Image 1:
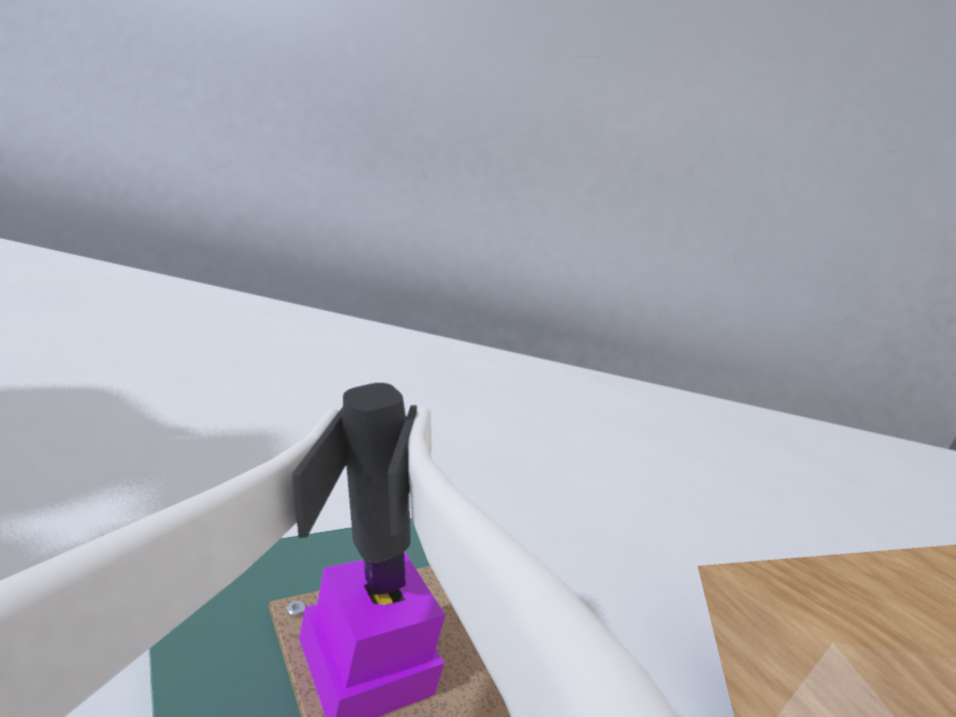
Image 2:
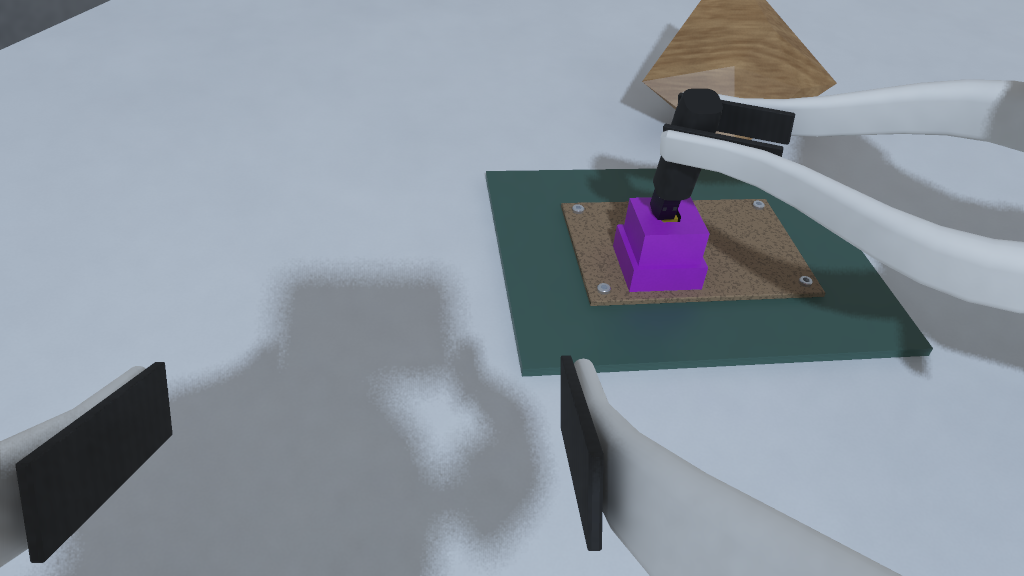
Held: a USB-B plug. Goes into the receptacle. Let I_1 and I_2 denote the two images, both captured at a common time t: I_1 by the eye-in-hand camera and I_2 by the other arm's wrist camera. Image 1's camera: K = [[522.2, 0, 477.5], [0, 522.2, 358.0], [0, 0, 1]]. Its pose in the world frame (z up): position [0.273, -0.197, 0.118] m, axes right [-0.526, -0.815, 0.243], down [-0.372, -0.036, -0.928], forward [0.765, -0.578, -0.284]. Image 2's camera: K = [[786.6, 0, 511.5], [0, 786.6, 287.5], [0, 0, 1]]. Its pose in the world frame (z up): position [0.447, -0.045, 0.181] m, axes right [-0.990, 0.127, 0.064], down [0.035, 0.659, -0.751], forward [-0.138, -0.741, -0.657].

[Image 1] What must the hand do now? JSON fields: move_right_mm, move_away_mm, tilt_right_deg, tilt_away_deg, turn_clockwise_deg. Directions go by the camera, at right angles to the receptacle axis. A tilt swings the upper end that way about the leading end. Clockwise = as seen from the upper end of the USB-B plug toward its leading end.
{"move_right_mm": 0.4, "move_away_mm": -2.0, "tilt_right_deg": 12, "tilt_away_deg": 7, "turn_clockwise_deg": 0}
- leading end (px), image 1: (384, 581)
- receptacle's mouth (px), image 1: (383, 590)
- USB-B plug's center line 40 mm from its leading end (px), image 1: (375, 434)
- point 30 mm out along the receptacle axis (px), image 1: (410, 479)
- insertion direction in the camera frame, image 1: [-0.24, 0.93, 0.28]
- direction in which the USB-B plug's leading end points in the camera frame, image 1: [-0.03, 0.92, 0.40]
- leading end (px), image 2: (663, 211)
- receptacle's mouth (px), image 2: (668, 215)
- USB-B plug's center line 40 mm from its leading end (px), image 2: (694, 124)
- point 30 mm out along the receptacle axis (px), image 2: (687, 137)
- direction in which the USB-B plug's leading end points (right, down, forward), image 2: [-0.07, 0.57, 0.82]
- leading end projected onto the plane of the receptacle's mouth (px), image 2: (662, 214)
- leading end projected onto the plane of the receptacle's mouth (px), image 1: (383, 584)

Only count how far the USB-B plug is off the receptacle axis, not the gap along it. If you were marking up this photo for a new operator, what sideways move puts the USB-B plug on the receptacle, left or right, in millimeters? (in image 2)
Right, 2.0 mm

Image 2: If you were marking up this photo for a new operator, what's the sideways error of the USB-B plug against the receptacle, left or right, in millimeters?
Left, 2.0 mm
